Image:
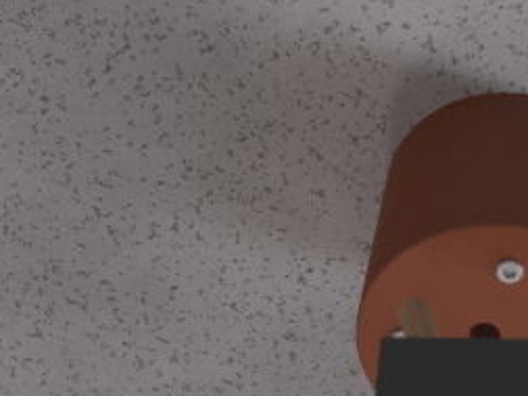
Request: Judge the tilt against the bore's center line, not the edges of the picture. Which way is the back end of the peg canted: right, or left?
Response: It's canted right.
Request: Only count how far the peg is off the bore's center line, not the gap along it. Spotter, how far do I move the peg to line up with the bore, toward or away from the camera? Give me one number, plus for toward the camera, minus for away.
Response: -17.0 mm
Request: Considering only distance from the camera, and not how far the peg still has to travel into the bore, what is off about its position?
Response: It is too close to the camera
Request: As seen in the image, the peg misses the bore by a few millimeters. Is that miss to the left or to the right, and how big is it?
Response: To the left, 10.9 mm
